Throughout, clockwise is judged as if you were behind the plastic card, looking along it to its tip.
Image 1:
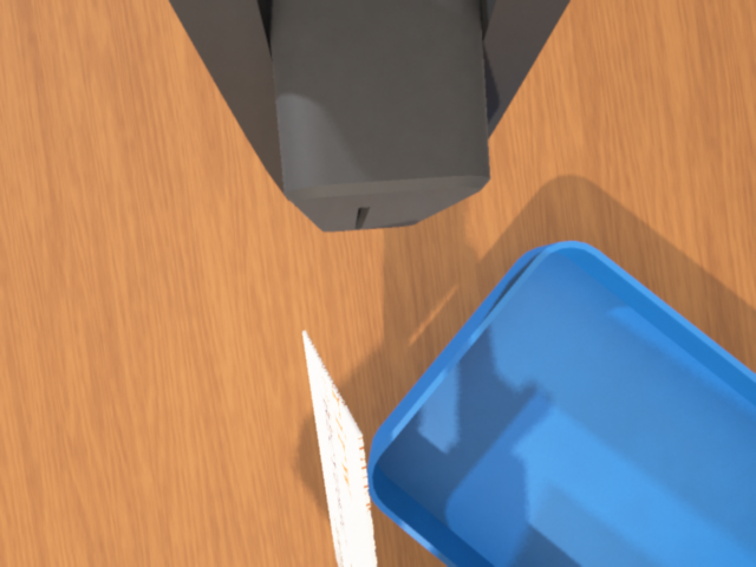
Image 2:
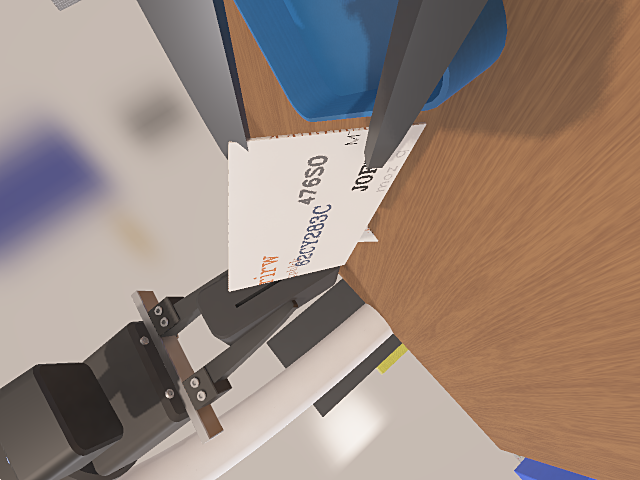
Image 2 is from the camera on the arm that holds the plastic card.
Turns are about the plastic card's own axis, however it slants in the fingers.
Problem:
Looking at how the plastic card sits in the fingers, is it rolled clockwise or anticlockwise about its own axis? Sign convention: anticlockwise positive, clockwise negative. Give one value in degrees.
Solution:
14

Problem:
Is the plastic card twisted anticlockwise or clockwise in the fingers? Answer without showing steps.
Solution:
Anticlockwise
